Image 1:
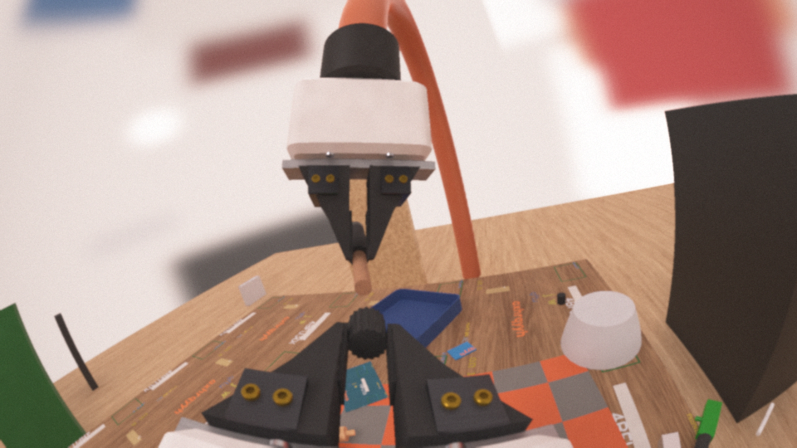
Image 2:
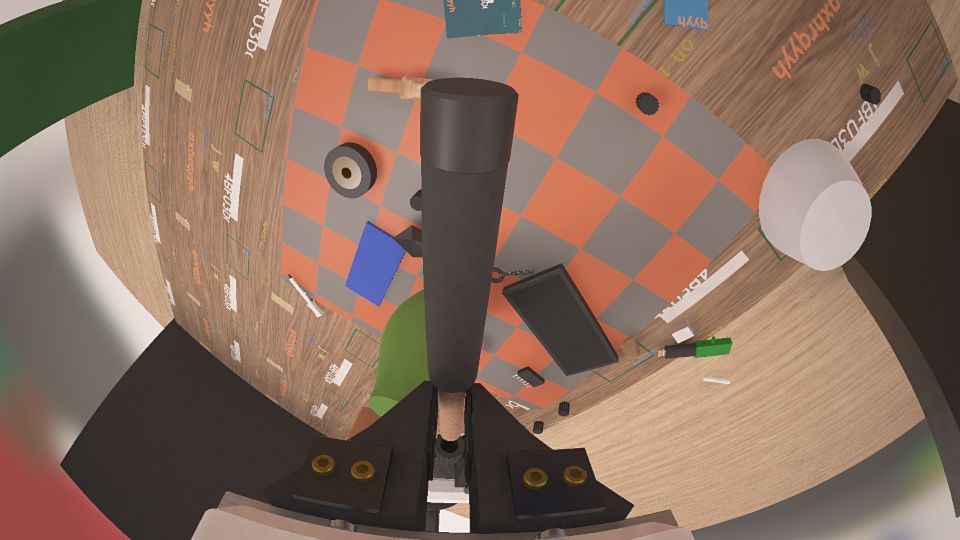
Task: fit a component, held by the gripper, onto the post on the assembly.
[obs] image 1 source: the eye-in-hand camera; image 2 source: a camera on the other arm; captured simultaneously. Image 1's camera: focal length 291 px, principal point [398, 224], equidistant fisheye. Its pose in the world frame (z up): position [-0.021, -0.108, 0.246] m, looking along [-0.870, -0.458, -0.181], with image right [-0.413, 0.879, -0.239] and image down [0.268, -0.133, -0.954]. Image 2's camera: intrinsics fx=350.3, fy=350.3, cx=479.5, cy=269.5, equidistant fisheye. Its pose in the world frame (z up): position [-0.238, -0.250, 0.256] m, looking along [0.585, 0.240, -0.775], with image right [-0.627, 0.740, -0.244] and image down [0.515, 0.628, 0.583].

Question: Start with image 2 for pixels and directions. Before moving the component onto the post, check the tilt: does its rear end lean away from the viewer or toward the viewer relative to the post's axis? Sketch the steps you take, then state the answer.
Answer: Leading end at [449, 444]
10 mm back along its center line: [448, 449]
If it were straight, that would be at [449, 450]
The difference has a component of 1.1 px away from the viewer
At about 1.86 px/mm, that's 1.1 / 1.86 = 0.6 mm
Its rear end leans asin(0.6 / 10) = 3° that way, so its leading end points toward the viewer
Final answer: Away
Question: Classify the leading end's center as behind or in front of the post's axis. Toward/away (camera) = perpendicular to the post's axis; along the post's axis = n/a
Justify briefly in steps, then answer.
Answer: Image 2: leading end at [449, 444], post at [450, 431]
Image 1: leading end at [366, 322], post at [363, 287]
Let g be the gap along the axis, d the offset away from image 2's camera, and s the offset to the right in image 2
s ≈ -0.2 mm
In image 2 it looks 6.2 mm out along the axis: 0.37 g - 0.93 d = 6.2
In image 1 it looks 13.7 mm out along the axis: 0.42 g + 0.9 d + 0.1 s = 13.7
Solving: g = 25.3 mm, d = 3.4 mm
Final answer: Behind
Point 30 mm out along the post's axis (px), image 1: [368, 320]
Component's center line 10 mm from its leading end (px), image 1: [367, 337]
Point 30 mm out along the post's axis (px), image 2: [449, 453]
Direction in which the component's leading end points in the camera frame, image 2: [0.13, -0.70, -0.70]
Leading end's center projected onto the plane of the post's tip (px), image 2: [450, 423]
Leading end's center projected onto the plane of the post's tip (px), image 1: [362, 294]
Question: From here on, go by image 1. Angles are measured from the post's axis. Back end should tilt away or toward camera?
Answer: toward
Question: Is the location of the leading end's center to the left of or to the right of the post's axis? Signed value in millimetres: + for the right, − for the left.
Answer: -0.6
